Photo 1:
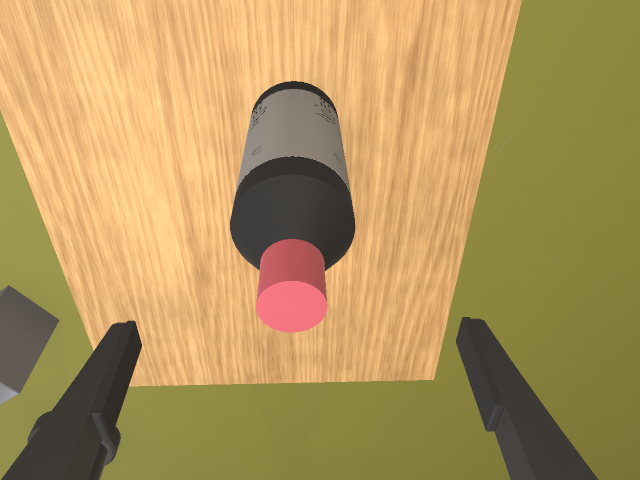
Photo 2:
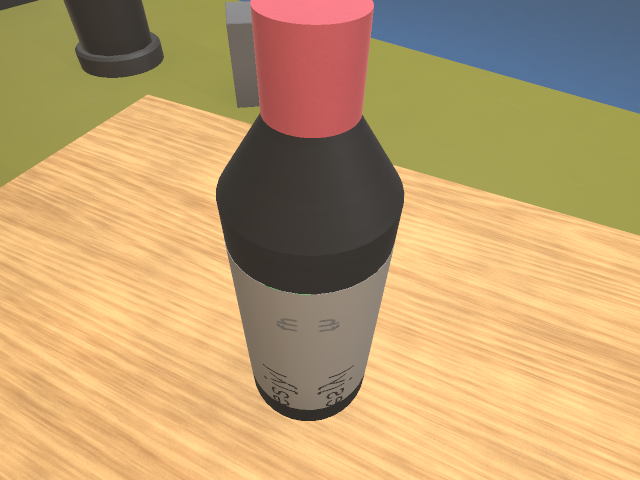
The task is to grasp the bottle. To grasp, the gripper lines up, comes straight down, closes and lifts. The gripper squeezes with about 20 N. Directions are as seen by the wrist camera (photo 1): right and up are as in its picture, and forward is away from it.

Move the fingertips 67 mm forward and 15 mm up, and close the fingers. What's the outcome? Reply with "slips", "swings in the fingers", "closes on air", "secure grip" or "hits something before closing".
secure grip

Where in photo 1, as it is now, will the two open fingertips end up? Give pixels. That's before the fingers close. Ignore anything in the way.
[197, 267] and [414, 266]

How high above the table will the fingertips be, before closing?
156 mm
